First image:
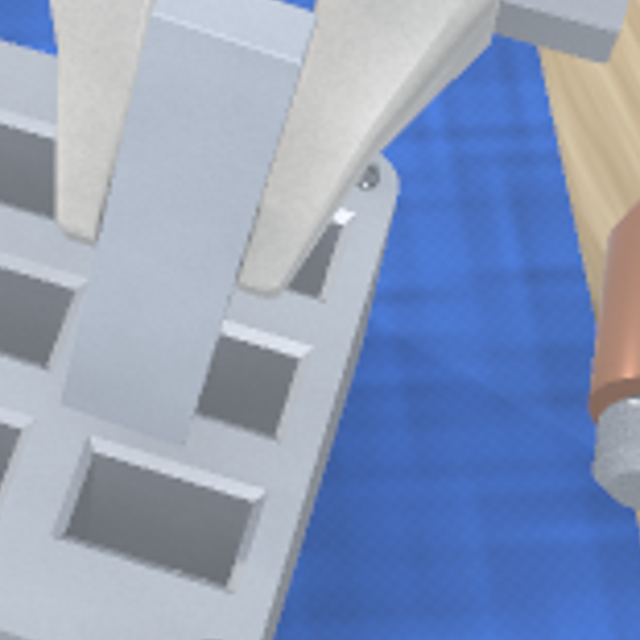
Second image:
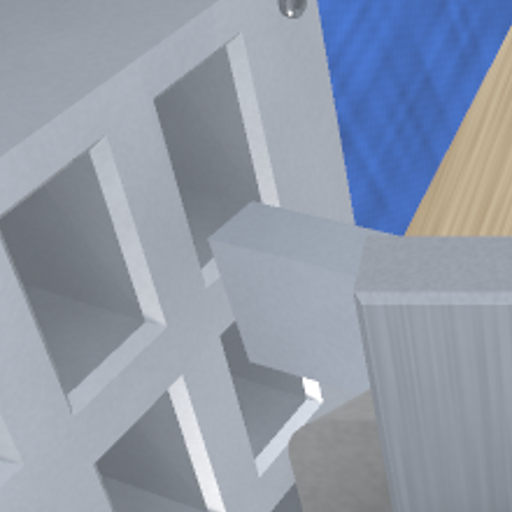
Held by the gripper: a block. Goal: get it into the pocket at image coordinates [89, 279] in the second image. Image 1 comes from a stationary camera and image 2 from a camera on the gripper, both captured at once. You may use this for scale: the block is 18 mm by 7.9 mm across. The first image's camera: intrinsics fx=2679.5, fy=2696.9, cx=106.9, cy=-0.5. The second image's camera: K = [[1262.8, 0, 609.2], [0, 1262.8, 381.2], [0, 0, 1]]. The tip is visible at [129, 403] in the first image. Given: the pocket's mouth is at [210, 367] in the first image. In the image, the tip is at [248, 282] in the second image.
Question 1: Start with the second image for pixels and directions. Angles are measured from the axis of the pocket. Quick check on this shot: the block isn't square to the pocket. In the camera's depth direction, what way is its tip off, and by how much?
Away from the camera, 5°
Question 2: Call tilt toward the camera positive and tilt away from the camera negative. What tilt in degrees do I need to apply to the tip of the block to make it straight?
+5°
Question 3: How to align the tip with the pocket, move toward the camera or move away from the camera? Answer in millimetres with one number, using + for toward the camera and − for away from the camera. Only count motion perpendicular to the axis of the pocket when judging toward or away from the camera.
15.7
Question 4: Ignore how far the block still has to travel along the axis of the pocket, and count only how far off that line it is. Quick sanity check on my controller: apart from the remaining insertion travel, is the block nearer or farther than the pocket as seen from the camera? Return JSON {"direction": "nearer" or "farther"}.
{"direction": "farther"}
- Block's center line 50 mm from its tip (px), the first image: [184, 200]
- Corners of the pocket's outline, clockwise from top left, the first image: [146, 305], [301, 352], [276, 431], [118, 382]
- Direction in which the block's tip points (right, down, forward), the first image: [-0.13, 0.62, 0.77]
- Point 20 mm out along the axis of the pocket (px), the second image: [244, 326]
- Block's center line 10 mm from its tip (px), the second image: [318, 301]
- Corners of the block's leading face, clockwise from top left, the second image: [205, 238], [250, 200], [287, 322], [247, 361]
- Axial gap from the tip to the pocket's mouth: 8.7 mm
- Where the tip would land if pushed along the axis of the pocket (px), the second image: [187, 264]
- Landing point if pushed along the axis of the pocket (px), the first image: [126, 434]
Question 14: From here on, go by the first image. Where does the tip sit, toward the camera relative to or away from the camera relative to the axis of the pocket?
Toward
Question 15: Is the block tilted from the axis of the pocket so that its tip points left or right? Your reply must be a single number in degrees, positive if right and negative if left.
-5
